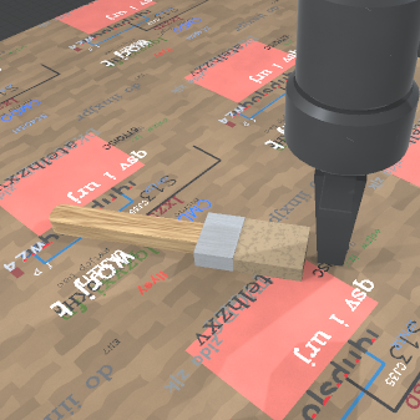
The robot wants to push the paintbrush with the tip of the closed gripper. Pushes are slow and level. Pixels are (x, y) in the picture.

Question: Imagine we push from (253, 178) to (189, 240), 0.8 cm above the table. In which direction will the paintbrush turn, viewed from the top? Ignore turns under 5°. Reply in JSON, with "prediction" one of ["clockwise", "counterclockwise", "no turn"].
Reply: {"prediction": "no turn"}
